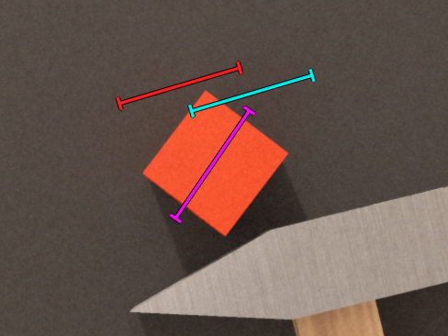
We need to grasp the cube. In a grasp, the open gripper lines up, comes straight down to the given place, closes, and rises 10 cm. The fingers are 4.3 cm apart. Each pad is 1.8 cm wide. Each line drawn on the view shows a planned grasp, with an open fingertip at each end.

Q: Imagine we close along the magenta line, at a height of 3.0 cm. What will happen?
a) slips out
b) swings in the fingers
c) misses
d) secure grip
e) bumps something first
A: d
